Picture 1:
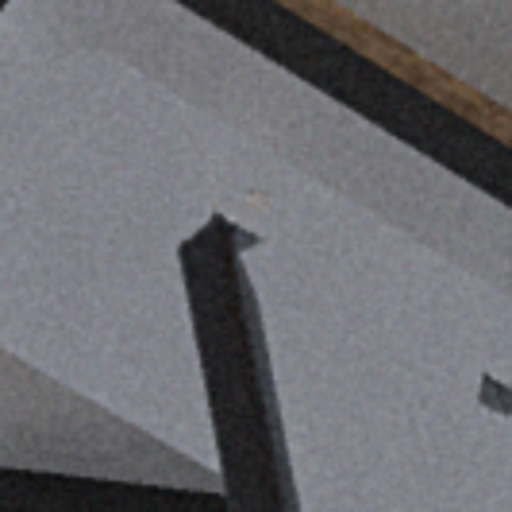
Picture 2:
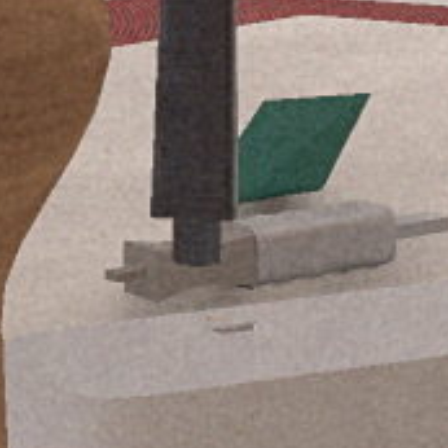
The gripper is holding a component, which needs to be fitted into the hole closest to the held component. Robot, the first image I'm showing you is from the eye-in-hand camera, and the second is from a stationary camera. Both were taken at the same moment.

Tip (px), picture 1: (211,244)
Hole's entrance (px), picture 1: (229,237)
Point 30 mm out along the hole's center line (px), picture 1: (259,471)
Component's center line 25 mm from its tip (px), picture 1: (252,449)
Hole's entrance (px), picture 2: (234,328)
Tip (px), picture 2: (193,264)
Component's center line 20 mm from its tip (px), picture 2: (197,61)
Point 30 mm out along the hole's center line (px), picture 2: (226,25)
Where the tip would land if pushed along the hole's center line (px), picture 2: (195,328)
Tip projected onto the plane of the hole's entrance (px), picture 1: (206,202)

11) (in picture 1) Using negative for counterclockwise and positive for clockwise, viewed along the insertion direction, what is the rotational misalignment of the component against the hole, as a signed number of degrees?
+35.6°

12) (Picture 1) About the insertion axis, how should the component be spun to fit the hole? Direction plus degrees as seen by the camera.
CCW 35.6°

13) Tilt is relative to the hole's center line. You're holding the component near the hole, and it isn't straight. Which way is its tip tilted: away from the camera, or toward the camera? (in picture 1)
toward

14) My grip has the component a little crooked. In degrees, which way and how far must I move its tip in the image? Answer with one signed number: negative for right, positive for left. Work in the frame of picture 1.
-2.9°

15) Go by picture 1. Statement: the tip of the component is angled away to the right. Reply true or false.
false

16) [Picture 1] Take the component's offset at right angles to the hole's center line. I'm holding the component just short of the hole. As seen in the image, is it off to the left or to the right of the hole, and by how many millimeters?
To the left, 2 mm

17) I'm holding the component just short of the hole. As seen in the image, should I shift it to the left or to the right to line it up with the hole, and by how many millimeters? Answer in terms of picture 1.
To the right, 2 mm

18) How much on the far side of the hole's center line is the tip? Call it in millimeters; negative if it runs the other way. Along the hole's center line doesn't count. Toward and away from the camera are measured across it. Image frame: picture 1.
-4

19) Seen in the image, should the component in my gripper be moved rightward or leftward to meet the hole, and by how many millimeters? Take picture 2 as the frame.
Rightward, 4 mm
